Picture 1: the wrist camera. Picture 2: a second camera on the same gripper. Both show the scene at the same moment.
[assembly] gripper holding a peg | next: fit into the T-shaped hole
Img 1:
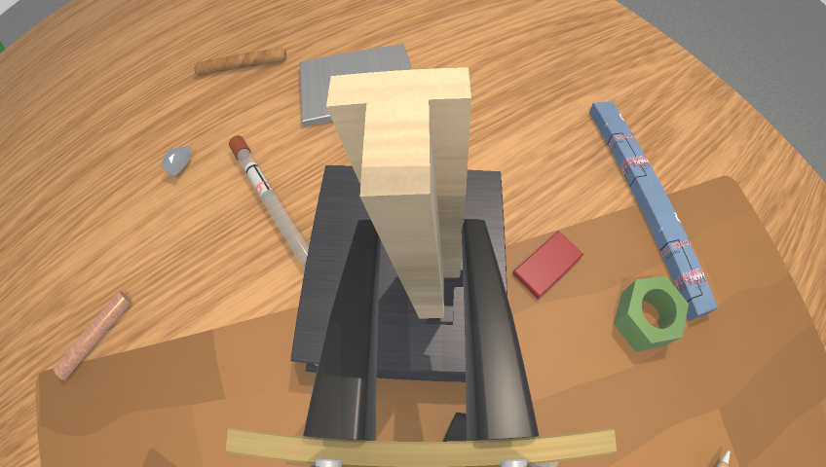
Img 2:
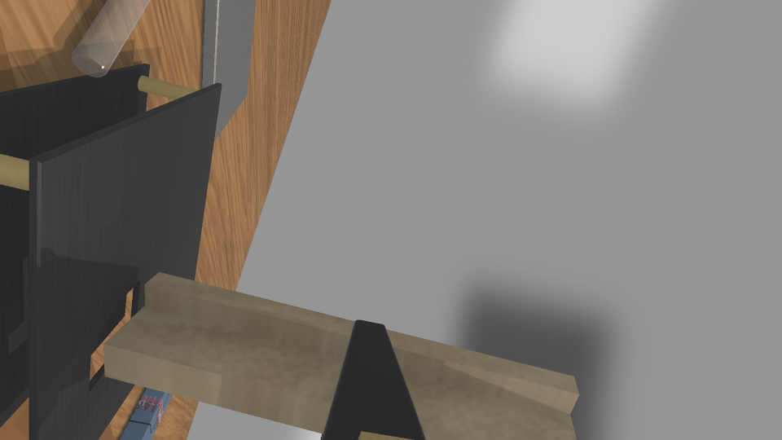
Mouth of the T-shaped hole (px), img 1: (440, 296)
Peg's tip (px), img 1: (431, 290)
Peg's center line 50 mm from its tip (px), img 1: (423, 252)
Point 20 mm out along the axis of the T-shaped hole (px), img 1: (442, 277)
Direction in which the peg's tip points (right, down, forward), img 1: [0.07, 0.34, 0.94]
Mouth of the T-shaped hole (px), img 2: (115, 342)
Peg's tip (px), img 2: (133, 331)
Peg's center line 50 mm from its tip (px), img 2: (320, 380)
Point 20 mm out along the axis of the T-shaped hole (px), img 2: (193, 358)
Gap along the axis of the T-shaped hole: 4 mm
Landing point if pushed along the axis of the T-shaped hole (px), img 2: (118, 328)
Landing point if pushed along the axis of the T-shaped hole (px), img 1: (431, 293)
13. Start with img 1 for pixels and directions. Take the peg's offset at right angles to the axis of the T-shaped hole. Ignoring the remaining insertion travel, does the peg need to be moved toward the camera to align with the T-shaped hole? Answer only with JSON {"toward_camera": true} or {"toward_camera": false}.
{"toward_camera": true}
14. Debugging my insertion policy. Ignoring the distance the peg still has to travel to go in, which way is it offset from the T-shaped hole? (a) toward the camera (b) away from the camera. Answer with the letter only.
b
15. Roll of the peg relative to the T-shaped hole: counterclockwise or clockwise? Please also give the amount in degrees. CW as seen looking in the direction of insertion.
Counterclockwise, 3°
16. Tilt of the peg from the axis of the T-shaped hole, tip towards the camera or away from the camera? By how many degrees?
Away, 9°
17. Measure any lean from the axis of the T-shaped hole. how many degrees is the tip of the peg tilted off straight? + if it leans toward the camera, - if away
-9°
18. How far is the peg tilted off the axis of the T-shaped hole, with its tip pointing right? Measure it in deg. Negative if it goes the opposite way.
3
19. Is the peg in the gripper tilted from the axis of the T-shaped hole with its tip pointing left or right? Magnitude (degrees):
Right, 3°
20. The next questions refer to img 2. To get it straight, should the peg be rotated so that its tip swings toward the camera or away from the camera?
Toward the camera
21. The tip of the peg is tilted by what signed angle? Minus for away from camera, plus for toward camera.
-9°
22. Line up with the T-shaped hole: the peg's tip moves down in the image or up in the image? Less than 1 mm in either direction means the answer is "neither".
Down
